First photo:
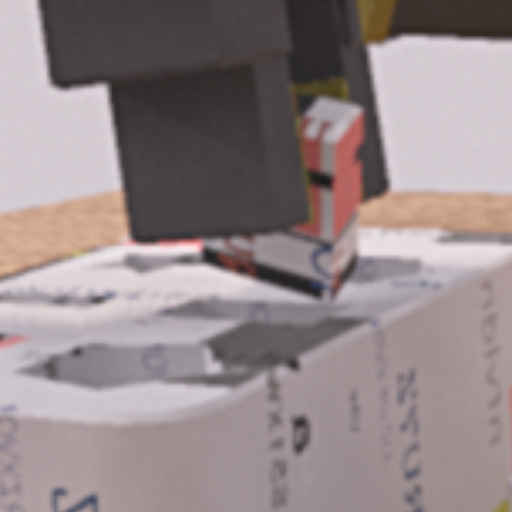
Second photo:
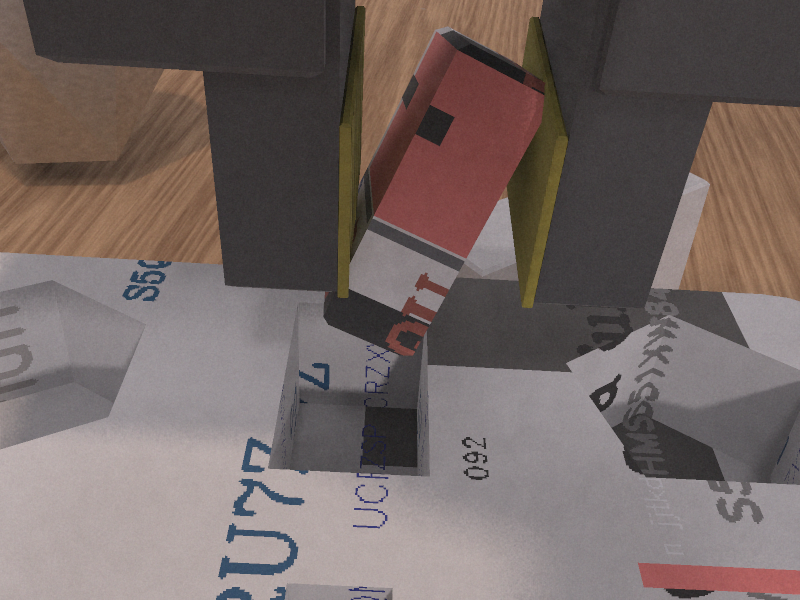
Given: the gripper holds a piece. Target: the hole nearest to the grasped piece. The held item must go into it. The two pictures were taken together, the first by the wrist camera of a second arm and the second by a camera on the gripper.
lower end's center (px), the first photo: (279, 270)
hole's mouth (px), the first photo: (250, 310)
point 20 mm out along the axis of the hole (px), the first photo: (241, 167)
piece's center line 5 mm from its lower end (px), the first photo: (279, 241)
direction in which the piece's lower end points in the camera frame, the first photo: [0.05, 0.87, 0.48]
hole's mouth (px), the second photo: (356, 379)
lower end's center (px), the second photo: (362, 303)
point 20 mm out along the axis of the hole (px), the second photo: (363, 204)
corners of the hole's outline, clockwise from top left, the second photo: (298, 302), (426, 309), (429, 476), (267, 468)
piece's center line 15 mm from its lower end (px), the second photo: (431, 171)
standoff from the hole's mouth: 6 mm
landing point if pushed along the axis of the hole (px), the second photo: (361, 348)
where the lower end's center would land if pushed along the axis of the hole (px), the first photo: (281, 312)

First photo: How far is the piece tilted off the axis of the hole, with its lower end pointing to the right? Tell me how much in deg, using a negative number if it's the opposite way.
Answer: -3

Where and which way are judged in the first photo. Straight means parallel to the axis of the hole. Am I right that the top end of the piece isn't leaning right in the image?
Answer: No

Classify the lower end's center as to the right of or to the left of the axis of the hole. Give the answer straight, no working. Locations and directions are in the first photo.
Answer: right

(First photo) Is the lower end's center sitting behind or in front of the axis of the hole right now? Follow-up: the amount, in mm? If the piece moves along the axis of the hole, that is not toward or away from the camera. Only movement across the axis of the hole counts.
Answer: 2 mm in front

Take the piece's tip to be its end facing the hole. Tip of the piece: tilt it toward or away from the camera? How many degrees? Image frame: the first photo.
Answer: Toward, 28°

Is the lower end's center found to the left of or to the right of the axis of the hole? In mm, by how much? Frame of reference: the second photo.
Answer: 0 mm
